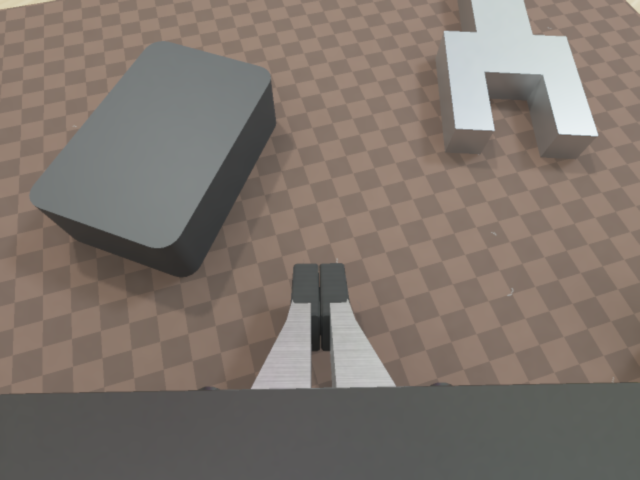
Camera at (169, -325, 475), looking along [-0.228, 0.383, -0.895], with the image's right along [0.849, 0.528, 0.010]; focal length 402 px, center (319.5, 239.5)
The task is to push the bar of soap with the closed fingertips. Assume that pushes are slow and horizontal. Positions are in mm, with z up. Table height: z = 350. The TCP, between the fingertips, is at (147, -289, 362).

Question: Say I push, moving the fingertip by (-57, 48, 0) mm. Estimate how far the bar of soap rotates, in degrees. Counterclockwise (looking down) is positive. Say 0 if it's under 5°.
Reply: 15
